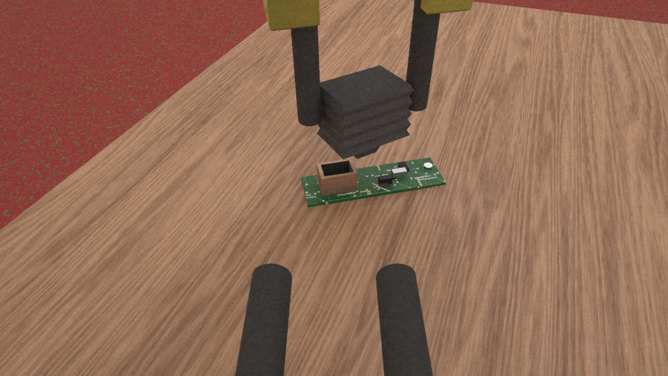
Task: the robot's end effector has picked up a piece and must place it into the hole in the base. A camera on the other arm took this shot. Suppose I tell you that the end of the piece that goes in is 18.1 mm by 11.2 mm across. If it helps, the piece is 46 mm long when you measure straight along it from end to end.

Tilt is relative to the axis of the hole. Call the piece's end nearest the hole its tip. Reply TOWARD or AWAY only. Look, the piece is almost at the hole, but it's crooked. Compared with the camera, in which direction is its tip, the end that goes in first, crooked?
TOWARD
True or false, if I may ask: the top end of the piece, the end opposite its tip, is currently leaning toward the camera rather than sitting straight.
False
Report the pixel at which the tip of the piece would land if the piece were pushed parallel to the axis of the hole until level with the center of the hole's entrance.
(362, 164)
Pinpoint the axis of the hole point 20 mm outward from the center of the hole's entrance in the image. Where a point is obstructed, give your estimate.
(336, 142)
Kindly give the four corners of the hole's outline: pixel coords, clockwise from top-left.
(320, 164), (349, 160), (353, 171), (324, 176)
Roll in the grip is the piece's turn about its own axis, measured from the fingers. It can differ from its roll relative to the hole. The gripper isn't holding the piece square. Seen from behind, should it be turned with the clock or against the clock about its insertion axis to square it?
It should be turned with the clock.
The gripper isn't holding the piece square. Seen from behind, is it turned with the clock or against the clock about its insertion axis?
It's turned against the clock.
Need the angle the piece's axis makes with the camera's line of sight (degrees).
54.9
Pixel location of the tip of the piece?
(362, 152)
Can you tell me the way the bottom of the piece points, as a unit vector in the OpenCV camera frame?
[0.04, 0.77, 0.64]
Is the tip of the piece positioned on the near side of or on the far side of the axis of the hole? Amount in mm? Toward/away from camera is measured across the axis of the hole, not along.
5 mm to the far side
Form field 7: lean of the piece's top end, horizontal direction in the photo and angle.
Left, 1.5°
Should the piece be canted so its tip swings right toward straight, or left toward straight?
Left
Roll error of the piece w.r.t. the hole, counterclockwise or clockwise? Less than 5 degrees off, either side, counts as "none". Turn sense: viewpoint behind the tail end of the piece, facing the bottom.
counterclockwise
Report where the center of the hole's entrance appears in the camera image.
(336, 168)
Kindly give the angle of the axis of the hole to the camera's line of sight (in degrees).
50.6
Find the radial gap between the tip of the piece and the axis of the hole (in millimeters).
17
